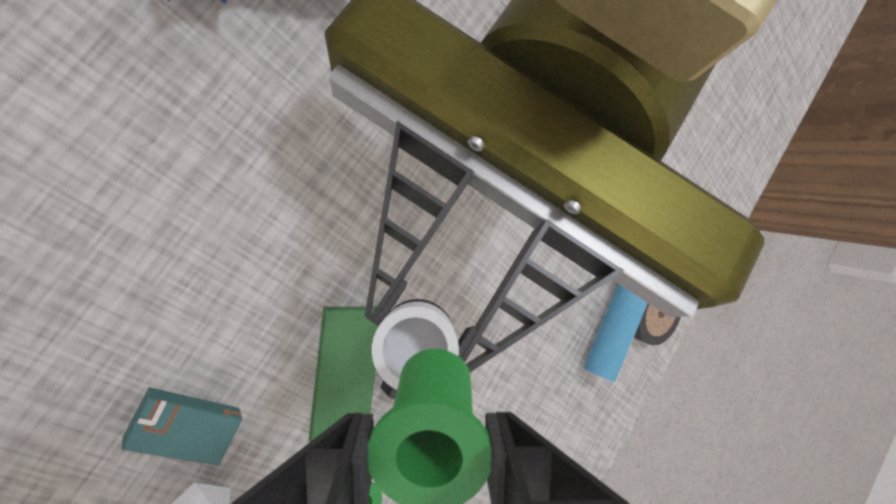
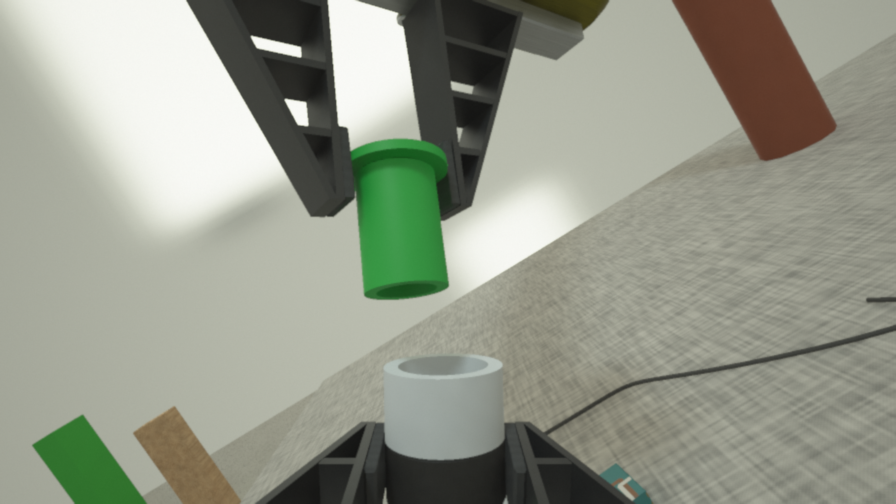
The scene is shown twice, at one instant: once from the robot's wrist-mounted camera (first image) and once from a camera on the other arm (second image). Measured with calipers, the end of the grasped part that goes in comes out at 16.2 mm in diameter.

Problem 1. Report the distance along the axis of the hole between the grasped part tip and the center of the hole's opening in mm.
13.9 mm
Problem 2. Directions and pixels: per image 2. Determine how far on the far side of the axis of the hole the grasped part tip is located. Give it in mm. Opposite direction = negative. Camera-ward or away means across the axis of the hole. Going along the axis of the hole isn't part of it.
1.1
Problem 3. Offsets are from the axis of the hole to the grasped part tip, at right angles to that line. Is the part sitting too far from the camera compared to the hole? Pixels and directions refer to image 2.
Yes
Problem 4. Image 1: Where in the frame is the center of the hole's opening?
(415, 350)
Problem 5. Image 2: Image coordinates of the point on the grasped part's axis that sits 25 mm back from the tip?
(394, 171)
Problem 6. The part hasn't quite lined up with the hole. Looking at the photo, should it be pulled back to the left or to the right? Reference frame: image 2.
It should be pulled back to the right.
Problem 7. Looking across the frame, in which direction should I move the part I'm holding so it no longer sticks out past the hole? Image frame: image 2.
To the right.
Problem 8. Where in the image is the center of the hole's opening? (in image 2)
(443, 364)
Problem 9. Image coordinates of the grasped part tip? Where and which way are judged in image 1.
(435, 380)
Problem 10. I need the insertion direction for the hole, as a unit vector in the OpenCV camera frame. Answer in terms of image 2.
[0.02, 1.00, -0.03]
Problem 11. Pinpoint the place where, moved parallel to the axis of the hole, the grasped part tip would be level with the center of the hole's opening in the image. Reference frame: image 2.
(408, 364)
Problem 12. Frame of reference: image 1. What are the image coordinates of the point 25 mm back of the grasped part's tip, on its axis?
(429, 454)
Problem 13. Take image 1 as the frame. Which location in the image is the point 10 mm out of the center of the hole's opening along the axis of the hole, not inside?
(414, 358)
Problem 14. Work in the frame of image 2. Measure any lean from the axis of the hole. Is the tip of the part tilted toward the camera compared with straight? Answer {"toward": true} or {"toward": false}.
{"toward": true}
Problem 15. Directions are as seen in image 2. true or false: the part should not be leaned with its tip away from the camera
false
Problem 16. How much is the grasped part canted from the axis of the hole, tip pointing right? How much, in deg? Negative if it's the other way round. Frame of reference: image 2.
5
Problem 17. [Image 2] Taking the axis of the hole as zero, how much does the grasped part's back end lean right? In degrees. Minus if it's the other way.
-5
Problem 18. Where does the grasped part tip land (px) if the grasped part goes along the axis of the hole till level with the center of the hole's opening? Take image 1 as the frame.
(434, 366)
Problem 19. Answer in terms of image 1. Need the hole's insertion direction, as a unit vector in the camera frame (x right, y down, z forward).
[-0.03, 0.02, 1.00]
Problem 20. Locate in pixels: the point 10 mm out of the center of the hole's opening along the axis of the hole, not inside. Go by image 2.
(441, 311)
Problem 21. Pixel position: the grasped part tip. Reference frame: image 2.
(407, 290)
